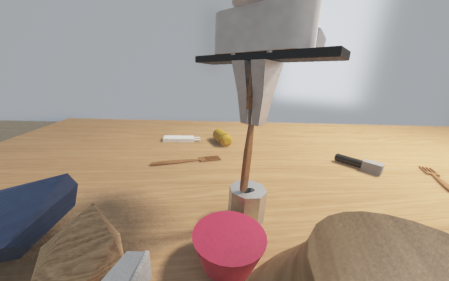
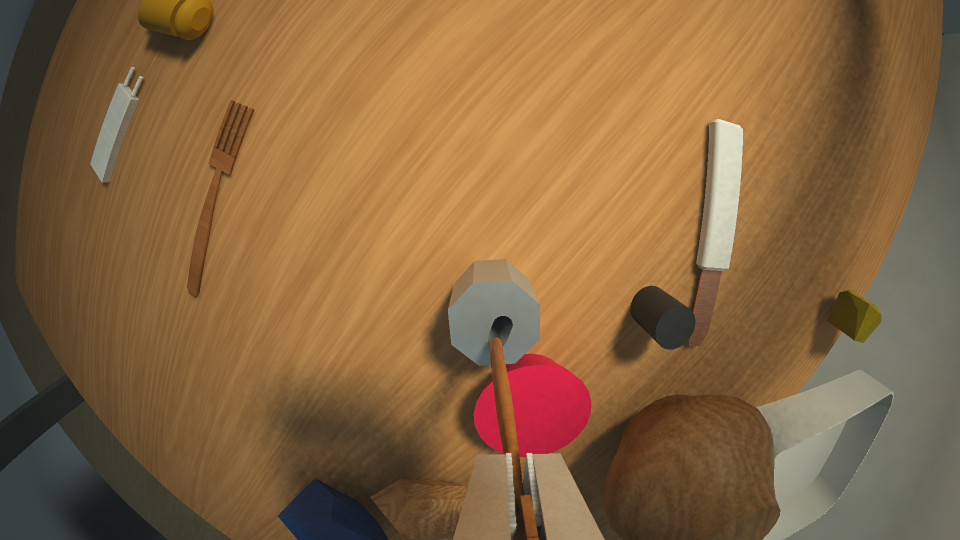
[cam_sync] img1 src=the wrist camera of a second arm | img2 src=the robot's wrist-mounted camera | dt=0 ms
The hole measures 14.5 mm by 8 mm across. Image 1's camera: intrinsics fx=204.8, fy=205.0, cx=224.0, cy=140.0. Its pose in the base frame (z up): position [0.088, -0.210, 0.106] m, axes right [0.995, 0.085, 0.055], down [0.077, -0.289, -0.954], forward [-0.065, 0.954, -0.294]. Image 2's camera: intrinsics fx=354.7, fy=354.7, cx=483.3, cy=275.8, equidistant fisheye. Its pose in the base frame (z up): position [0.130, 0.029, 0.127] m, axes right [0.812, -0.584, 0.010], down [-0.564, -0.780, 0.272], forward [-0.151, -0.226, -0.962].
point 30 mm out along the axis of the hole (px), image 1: (250, 163)
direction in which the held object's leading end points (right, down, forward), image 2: [-0.04, -0.28, 0.96]
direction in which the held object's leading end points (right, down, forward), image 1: [-0.07, 0.94, 0.32]
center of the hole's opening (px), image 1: (248, 190)

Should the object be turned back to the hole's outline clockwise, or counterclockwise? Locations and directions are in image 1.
clockwise

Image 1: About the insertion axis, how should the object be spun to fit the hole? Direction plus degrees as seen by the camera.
CW 18°

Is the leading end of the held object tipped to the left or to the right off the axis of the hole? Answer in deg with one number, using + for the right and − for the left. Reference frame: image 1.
-1

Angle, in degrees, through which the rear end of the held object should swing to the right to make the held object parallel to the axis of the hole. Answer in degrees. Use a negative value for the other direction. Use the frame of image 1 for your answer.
-1
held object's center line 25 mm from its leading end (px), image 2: (499, 378)
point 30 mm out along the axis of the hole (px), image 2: (504, 370)
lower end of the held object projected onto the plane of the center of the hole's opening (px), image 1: (243, 191)
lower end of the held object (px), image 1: (243, 191)
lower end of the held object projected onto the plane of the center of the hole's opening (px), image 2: (494, 344)
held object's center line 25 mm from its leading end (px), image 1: (246, 168)
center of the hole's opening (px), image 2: (499, 332)
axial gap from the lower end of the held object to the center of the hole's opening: 0.5 mm
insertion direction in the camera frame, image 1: [-0.06, 0.95, 0.29]
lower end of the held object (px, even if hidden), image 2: (494, 345)
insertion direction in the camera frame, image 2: [-0.01, -0.27, 0.96]

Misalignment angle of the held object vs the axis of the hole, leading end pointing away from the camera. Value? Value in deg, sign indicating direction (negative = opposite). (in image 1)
1

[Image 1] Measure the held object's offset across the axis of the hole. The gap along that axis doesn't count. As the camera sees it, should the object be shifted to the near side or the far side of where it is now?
the far side

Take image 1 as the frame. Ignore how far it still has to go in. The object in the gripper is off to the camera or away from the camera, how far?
To the camera, 3.6 mm.

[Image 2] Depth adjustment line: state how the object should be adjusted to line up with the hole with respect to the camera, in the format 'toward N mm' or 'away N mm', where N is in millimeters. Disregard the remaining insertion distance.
toward 5.3 mm

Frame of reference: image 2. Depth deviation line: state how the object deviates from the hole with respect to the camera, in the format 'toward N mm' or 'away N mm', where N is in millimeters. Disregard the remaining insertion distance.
away 5.3 mm

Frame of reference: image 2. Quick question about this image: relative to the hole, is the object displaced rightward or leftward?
It's displaced leftward.

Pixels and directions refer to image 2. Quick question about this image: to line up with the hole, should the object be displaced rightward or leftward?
It should be displaced rightward.
